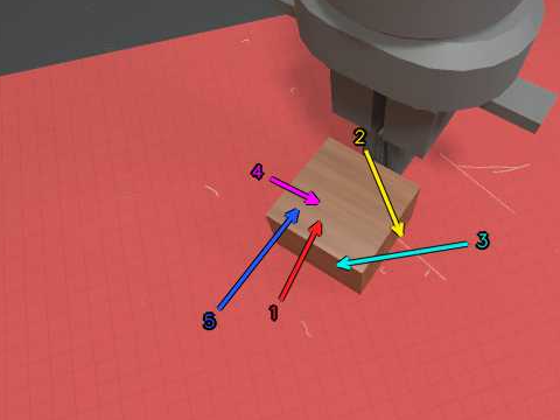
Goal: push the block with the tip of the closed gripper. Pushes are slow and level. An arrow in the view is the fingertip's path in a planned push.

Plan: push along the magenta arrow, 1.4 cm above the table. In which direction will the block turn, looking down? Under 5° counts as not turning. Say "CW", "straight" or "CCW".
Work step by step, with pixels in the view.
The push goes from (271, 179) to (316, 201).
In the view, it goes mostly right.
The center of mass is at (344, 216).
The push's line passes through the center of mass.
Pushing right, through the center of mass, slides it with almost no turn.
Answer: straight
